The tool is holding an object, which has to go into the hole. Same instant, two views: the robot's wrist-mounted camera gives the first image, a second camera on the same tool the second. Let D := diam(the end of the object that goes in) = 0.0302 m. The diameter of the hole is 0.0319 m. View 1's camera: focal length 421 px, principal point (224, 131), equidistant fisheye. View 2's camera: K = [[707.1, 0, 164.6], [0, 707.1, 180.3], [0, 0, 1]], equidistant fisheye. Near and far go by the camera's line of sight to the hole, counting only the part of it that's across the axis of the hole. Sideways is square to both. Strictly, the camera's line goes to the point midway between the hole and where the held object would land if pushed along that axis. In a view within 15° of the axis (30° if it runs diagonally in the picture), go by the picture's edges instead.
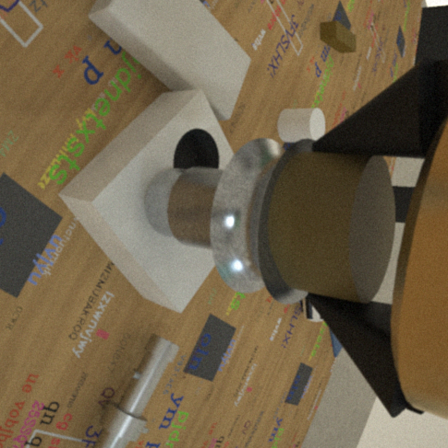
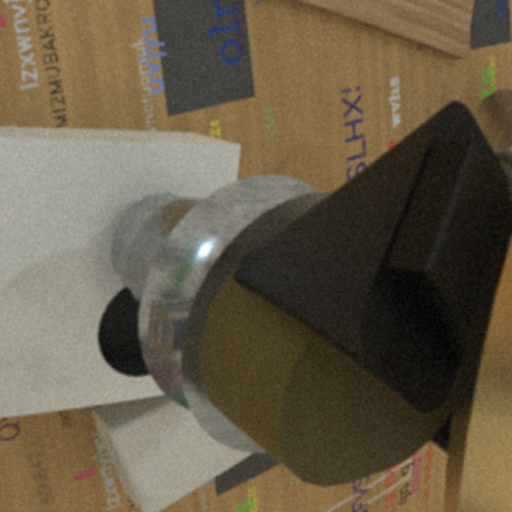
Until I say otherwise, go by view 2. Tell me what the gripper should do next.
Move the object 0.0218 m down in the image and 0.0151 m away from the camera. Then slide it straight in.
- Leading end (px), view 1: (170, 202)
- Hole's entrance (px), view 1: (197, 161)
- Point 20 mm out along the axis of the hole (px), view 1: (230, 163)
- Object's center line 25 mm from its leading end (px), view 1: (213, 209)
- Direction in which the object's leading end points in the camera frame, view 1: [-0.78, 0.00, 0.62]
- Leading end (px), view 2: (158, 243)
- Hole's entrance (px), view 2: (147, 327)
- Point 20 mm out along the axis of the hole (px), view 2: (181, 354)
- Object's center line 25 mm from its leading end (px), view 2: (203, 270)
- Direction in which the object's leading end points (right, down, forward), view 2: [-0.46, -0.20, 0.86]
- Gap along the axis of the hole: 0.0028 m
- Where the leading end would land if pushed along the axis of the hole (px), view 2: (153, 241)
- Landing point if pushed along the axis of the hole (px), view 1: (165, 201)
